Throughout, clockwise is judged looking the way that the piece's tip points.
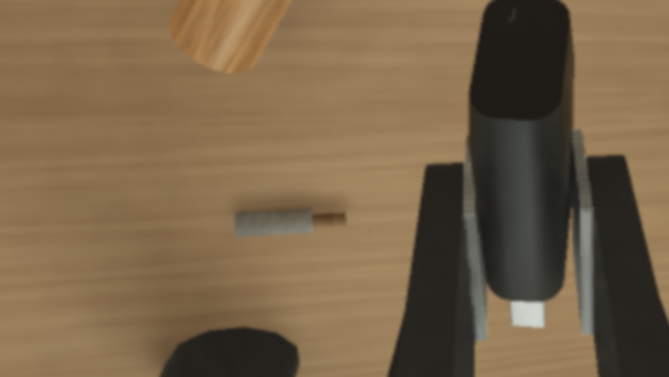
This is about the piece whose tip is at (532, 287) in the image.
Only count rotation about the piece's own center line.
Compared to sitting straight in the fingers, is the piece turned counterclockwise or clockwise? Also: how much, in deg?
8° clockwise
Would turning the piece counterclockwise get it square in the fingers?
yes
